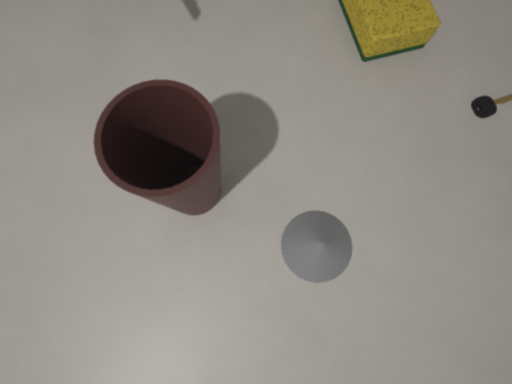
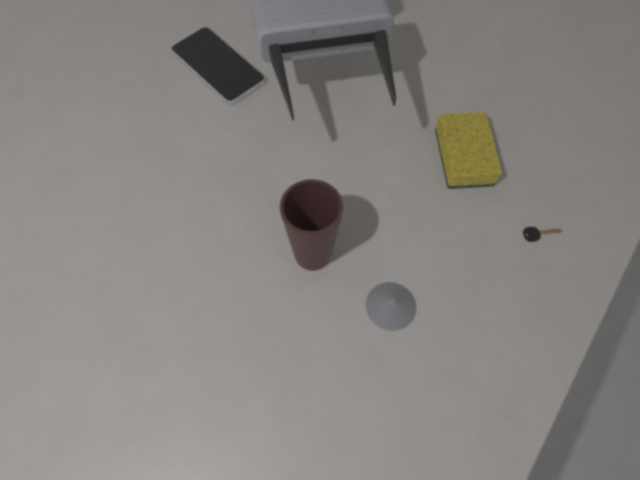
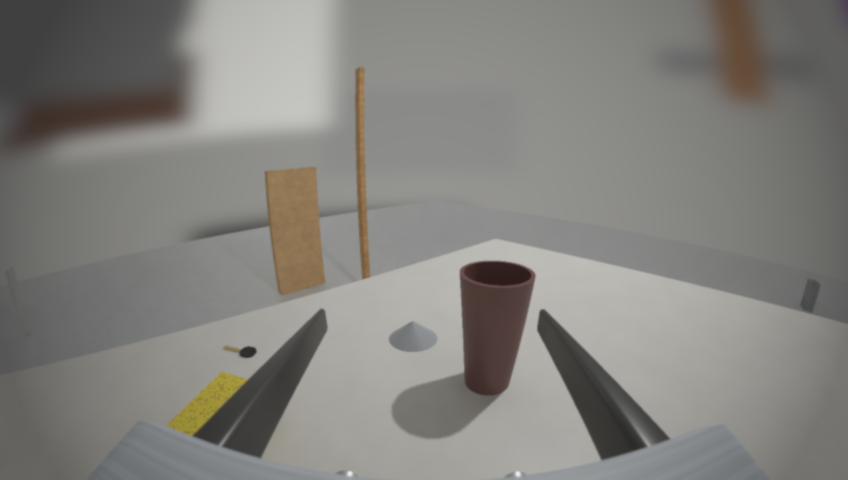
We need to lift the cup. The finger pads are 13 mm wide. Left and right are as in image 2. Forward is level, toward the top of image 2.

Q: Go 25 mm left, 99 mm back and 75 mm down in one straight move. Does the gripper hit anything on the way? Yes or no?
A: No
